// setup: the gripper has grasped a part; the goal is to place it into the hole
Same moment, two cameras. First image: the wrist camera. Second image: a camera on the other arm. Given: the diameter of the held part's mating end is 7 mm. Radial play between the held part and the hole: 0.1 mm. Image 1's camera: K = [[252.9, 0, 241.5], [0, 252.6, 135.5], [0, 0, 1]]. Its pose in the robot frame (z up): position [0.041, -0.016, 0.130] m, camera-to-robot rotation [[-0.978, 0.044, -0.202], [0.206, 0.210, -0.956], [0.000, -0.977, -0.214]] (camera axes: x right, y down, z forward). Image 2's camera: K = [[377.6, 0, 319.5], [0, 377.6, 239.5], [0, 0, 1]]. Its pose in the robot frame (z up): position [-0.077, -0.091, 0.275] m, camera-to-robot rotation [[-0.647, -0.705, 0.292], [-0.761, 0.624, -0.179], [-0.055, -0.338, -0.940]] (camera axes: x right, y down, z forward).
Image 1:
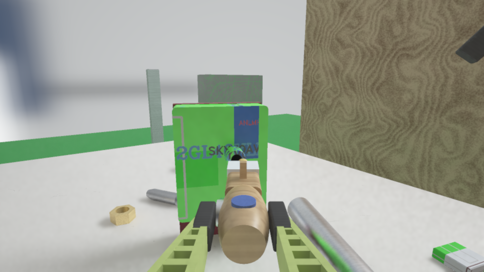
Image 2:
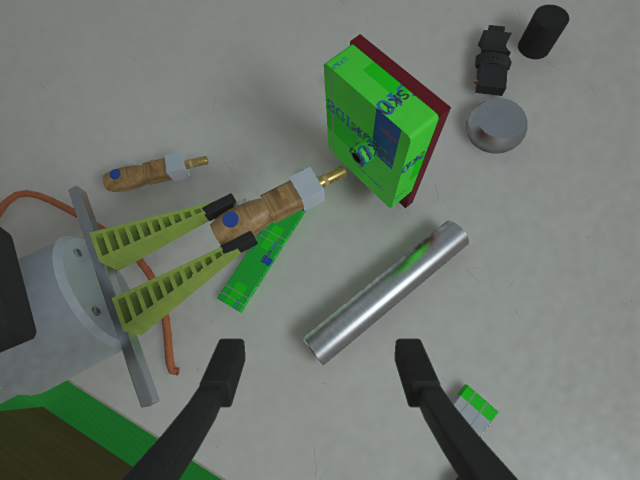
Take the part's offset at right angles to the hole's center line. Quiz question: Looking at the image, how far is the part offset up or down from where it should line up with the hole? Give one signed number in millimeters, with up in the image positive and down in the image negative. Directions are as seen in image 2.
-1.4 mm
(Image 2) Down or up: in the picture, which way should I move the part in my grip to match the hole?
up
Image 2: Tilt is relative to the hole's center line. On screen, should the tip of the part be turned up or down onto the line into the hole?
up
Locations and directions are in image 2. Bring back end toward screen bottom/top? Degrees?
Toward screen bottom, 11.0°
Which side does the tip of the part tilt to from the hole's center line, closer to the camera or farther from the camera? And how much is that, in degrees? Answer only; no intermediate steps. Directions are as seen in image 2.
4.6 deg closer
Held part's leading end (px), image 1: x=242, y=163
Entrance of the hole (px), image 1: x=236, y=159
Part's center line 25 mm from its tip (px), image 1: x=243, y=178
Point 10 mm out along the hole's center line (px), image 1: x=239, y=164
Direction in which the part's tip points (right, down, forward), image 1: [0.00, -0.21, 0.98]
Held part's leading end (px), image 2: x=344, y=170
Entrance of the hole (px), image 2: x=356, y=158
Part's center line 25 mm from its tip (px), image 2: x=306, y=189
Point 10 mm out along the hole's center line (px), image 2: x=343, y=167
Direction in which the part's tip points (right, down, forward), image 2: [0.88, -0.46, 0.12]
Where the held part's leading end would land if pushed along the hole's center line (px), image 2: x=358, y=159
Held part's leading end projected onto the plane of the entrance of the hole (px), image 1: x=239, y=158
